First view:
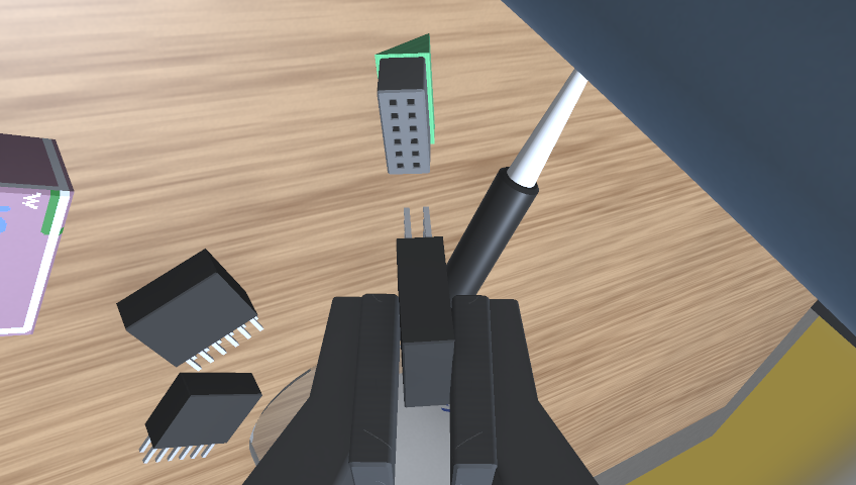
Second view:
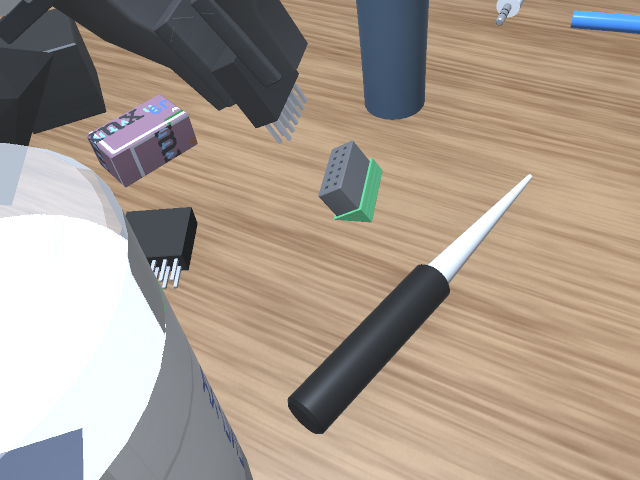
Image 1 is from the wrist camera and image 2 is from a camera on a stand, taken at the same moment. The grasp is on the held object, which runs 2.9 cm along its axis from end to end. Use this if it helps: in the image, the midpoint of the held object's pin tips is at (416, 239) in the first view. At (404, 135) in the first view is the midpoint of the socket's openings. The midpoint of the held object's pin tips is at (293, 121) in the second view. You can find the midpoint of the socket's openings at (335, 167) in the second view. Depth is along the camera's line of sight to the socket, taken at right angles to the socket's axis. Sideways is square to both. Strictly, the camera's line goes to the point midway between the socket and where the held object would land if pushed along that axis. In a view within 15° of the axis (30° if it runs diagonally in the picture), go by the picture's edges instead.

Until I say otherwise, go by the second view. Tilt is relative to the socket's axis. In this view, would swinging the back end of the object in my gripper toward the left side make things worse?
No
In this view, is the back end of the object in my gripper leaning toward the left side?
No
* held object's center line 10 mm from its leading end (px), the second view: (274, 96)
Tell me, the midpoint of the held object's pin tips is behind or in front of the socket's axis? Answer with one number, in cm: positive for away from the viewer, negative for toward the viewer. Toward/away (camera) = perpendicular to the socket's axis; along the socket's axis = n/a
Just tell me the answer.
-0.5
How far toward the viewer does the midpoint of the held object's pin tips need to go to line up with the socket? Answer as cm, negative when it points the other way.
-0.5
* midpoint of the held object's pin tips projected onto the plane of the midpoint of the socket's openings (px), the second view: (339, 174)
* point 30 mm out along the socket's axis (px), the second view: (277, 100)
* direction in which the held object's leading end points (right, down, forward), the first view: [-0.07, -0.78, 0.62]
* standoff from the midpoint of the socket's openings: 2.4 cm
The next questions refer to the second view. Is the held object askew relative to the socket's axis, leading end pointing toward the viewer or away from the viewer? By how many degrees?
away, 3 degrees
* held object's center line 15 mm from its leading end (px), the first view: (421, 305)
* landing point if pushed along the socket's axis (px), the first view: (418, 151)
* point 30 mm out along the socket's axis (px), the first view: (399, 251)
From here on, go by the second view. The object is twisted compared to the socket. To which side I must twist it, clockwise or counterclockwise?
Counterclockwise
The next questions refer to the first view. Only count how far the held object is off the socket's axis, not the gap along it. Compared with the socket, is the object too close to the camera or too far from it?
Too far
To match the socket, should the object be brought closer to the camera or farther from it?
Closer
